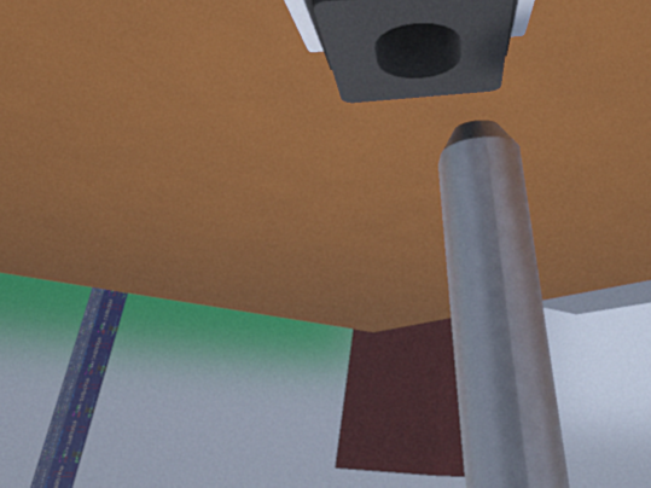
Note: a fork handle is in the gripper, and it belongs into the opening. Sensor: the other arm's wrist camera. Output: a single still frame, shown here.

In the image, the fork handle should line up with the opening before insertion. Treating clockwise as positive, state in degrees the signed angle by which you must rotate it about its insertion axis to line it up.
-6°
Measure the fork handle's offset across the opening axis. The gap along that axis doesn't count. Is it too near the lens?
No
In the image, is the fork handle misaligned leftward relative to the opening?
No
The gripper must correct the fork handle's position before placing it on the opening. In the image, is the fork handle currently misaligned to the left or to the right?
To the right
